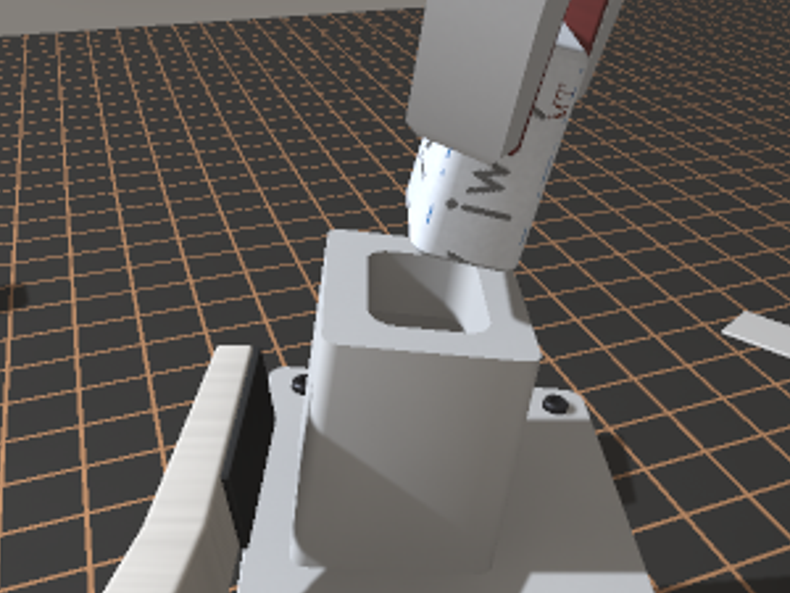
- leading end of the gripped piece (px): [458, 231]
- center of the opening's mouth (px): [426, 289]
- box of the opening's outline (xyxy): [366, 248, 494, 335]
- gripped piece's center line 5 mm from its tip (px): [470, 195]
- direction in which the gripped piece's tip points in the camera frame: [-0.31, 0.89, 0.34]
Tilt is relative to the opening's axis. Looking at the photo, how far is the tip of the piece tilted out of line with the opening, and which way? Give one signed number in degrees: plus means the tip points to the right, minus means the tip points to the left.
-6°
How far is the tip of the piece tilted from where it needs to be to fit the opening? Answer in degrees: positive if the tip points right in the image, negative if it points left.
-6°
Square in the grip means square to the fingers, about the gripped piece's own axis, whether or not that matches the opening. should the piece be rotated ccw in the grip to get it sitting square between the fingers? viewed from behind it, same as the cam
no
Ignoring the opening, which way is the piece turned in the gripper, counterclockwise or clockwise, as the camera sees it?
It's turned counterclockwise in the gripper.
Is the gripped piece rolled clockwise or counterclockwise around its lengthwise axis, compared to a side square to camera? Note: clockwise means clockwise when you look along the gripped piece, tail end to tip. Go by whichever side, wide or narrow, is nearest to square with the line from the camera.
counterclockwise
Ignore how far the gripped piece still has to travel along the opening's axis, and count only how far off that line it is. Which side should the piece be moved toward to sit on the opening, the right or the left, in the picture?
left
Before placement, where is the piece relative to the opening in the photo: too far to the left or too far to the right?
It's too far to the right.
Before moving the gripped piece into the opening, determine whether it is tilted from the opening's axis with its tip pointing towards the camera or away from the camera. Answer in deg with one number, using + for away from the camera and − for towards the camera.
1
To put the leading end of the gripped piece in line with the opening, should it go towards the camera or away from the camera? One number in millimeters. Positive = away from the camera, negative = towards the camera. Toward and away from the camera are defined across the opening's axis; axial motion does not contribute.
-2
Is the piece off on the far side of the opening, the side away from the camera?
Yes
